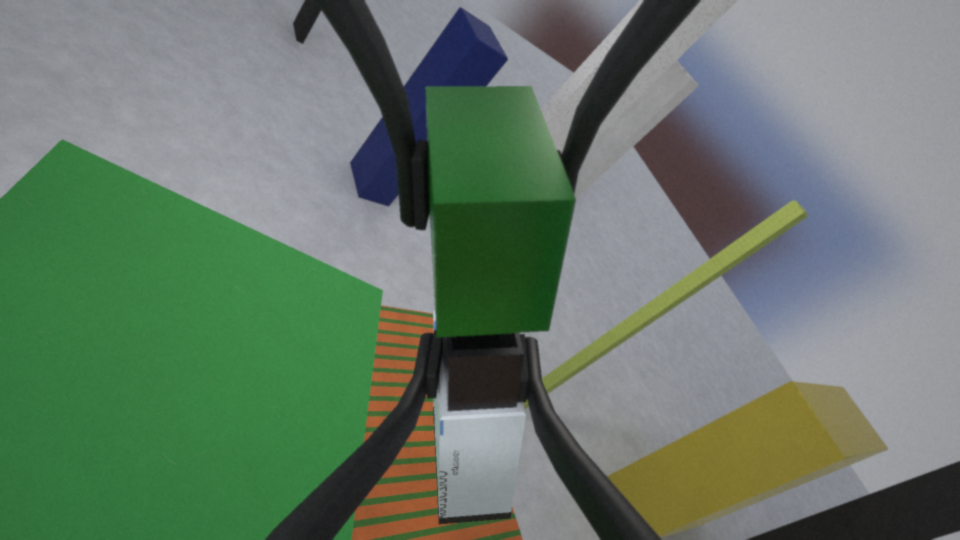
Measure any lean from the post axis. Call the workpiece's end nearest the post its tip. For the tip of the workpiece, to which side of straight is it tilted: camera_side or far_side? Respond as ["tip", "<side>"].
["tip", "far_side"]
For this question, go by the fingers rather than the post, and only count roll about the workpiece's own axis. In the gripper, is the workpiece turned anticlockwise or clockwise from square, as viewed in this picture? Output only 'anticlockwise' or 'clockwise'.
anticlockwise
